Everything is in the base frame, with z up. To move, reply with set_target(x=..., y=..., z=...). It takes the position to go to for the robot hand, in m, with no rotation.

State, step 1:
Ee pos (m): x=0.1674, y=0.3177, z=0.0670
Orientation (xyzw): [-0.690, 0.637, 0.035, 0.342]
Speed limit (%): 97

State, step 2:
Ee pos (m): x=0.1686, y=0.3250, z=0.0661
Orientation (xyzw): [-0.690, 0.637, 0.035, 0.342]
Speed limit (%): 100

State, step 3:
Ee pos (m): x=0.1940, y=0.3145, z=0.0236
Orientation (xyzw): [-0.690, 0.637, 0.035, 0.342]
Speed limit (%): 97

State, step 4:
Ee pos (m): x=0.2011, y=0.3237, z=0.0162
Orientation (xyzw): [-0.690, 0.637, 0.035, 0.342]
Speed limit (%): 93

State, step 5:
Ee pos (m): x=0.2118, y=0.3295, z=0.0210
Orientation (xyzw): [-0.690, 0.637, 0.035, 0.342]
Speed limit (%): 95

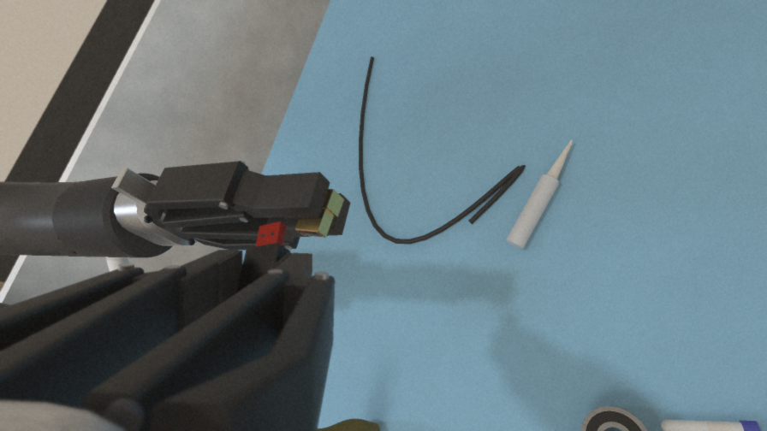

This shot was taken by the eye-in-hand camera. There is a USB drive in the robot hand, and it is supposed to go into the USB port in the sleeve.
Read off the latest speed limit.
95%
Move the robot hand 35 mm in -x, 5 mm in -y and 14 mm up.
set_target(x=0.1768, y=0.3245, z=0.0350)
